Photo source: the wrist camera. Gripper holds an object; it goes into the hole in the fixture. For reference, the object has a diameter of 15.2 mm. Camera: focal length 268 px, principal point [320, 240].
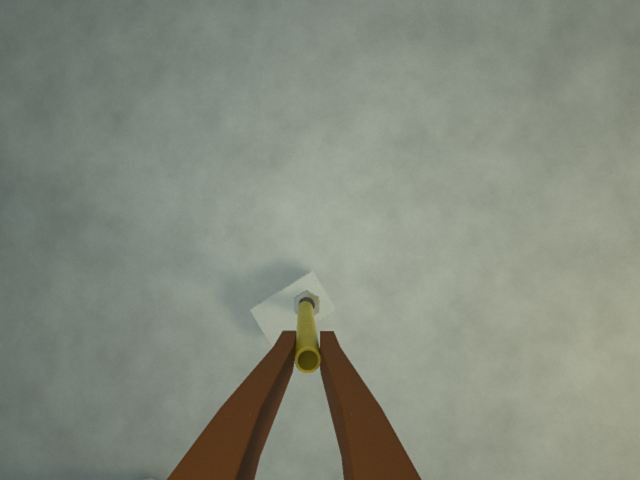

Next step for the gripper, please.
Tilt the object's back end 7.3° left, pivoting on its tip. Shift the object 1 mm right and 3 mm up in the image. Then slide it straight in.
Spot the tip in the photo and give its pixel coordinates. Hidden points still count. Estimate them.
[305, 308]
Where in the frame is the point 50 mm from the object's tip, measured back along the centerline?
[306, 324]
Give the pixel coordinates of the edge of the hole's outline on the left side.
[298, 305]
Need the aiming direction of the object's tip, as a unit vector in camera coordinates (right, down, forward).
[-0.07, -0.01, 1.00]
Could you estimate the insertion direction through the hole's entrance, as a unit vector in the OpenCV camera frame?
[0.06, 0.02, 1.00]
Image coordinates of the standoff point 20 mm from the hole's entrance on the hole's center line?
[304, 310]
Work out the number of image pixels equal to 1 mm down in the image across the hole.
1.0
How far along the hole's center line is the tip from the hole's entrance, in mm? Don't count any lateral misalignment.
Unclear when looking along the axis: probably 0 to 15 mm. A side view would help.
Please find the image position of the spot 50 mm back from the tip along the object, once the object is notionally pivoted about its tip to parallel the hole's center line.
[298, 323]
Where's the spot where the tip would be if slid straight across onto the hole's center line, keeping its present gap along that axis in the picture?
[306, 306]
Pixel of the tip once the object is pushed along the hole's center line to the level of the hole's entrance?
[305, 307]
